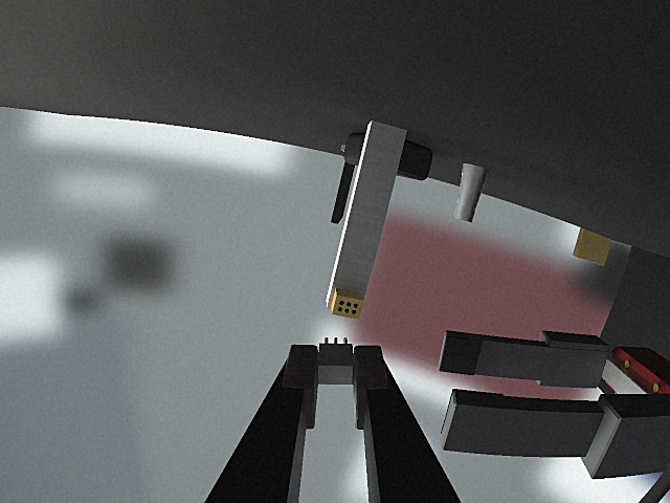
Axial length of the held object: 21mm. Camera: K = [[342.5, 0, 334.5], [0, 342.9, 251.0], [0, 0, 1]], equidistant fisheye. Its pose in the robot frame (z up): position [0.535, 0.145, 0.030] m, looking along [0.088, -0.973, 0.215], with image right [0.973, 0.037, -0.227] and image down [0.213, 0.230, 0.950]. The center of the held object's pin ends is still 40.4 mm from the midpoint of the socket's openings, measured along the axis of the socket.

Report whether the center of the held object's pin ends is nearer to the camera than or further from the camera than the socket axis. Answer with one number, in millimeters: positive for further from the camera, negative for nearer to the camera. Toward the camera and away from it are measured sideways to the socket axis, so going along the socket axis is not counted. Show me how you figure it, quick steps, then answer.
Tip at (335, 343), socket at (348, 307)
Gap along the axis ≈ 40.4 mm
Pushed straight in, it lands at (332, 303)
Its miss has a component of 6.6 px nearer to the camera
Scale that way ≈ 1.9 px/mm
Offset = 6.6 / 1.9 = 3.5 mm
Answer: -3.5

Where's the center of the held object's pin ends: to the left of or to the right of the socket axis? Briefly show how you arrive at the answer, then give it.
Tip at (335, 343), socket at (348, 307)
Gap along the axis ≈ 40.4 mm
Pushed straight in, it lands at (332, 303)
Its miss has a component of 14.7 px to the left
Scale that way ≈ 2.07 px/mm
Offset = 14.7 / 2.07 = 7.1 mm
Answer: left

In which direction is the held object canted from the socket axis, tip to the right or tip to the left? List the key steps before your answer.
Tip at (335, 343)
20 mm back along its center line: (335, 373)
If it were straight, that would be at (338, 372)
The difference has a component of 3.0 px to the left
At about 3.12 px/mm, that's 3.0 / 3.12 = 1.0 mm
Its back end leans asin(1.0 / 20) = 3° that way, so its tip points to the right
Answer: right

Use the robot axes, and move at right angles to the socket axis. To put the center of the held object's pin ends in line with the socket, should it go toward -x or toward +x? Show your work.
Move to the right ≈ 7.1 mm, along [0.94, 0.00, -0.35]
Move further from the camera ≈ 3.5 mm, along [0.35, 0.00, 0.94]
x: 7.1 × 0.94 + 3.5 × 0.35 = 7.9 mm
Answer: +x

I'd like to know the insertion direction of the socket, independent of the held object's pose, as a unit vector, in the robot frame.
[0.00, -1.00, 0.00]

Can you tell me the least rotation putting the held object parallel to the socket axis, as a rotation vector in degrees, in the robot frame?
[-2, 0, -2]

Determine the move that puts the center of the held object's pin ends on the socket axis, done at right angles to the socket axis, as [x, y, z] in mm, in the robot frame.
[7.9, 0.0, 0.7]

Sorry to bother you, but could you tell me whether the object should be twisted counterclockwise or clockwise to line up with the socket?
Clockwise

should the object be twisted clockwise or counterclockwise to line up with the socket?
clockwise

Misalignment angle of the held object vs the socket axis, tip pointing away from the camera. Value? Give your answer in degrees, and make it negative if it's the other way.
-1
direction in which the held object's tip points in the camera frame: [0.01, -0.26, 0.97]
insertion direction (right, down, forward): [-0.04, -0.23, 0.97]
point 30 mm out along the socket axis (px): (353, 335)
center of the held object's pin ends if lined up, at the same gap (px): (355, 348)
